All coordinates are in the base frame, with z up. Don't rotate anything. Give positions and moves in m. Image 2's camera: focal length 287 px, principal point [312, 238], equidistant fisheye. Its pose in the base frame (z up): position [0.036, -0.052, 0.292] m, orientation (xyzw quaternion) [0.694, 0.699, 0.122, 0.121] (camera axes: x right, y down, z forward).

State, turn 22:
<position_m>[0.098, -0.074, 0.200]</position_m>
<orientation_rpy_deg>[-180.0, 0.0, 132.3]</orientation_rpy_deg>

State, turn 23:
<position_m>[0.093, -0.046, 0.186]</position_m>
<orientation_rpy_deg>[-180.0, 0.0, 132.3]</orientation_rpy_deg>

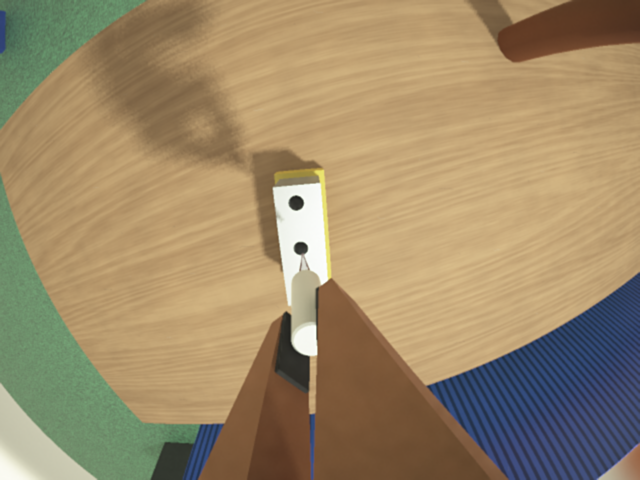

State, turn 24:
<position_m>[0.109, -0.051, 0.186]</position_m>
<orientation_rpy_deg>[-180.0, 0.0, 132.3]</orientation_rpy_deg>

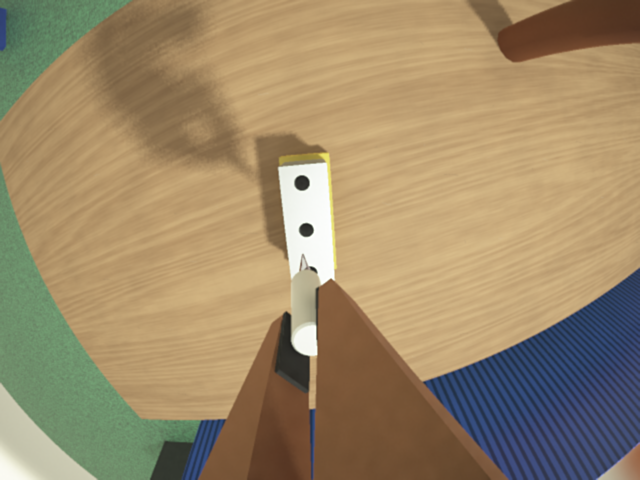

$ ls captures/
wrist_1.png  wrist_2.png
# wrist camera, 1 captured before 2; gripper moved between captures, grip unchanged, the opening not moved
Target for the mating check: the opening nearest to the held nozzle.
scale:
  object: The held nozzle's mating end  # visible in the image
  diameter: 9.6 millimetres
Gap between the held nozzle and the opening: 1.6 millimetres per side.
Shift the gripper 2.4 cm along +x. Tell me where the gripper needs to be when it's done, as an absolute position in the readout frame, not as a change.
[0.133, -0.051, 0.186]
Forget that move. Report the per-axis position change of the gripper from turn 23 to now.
[0.016, -0.005, 0.000]
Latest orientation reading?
[-180.0, 0.0, 132.3]
